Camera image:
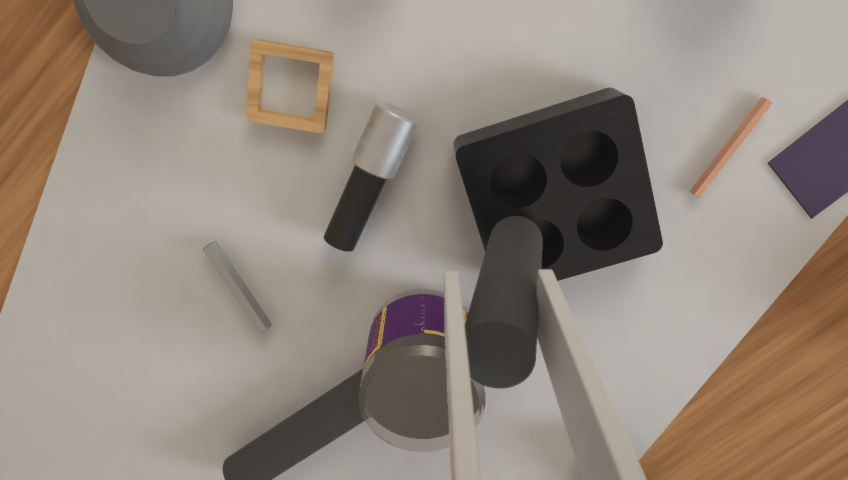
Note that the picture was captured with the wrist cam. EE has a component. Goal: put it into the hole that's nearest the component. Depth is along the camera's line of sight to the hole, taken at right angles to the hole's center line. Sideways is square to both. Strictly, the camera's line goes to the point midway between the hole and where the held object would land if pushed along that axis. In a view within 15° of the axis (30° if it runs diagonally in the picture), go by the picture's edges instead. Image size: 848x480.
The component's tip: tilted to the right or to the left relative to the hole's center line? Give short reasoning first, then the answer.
Tip at (516, 240)
50 mm back along its center line: (501, 323)
If it were straight, that would be at (546, 326)
The difference has a component of 40.3 px to the left
At about 4.74 px/mm, that's 40.3 / 4.74 = 8.5 mm
Its back end leans asin(8.5 / 50) = 10° that way, so its tip points to the right
Answer: right
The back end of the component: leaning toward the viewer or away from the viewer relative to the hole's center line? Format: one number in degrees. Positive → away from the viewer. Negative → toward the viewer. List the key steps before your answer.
Tip at (516, 240)
50 mm back along its center line: (501, 323)
If it were straight, that would be at (546, 326)
The difference has a component of 15.8 px toward the viewer
At about 4.17 px/mm, that's 15.8 / 4.17 = 3.8 mm
Its back end leans asin(3.8 / 50) = 4° that way, so its tip points away from the viewer
Answer: -4
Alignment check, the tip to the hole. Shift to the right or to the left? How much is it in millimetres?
right, 5.0 mm
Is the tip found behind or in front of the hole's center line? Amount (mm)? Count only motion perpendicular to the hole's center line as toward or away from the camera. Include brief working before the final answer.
Tip at (516, 240), hole at (536, 245)
Gap along the axis ≈ 2.4 mm
Pushed straight in, it lands at (514, 237)
Its miss has a component of 14.3 px toward the viewer
Scale that way ≈ 3.19 px/mm
Offset = 14.3 / 3.19 = 4.5 mm
Answer: in front, 4.5 mm
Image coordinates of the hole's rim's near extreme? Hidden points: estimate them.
(527, 221)
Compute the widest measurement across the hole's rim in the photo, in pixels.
55 px
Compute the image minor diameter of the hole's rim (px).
50 px
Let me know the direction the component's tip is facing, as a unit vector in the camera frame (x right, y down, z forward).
[0.19, -0.35, 0.92]
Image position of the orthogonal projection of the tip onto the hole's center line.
(537, 248)
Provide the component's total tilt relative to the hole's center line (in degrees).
11 degrees
